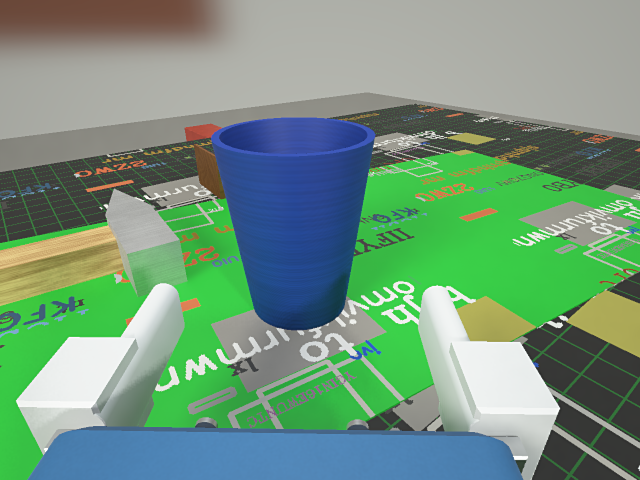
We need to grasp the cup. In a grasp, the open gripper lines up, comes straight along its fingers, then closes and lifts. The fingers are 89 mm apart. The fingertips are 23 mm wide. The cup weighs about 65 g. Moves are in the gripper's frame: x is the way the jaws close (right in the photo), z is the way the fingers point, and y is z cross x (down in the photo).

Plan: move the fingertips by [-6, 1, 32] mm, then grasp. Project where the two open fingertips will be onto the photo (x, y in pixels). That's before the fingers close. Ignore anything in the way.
[191, 266] and [391, 268]

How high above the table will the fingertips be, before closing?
44 mm

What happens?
The fingers miss it, and close on air.
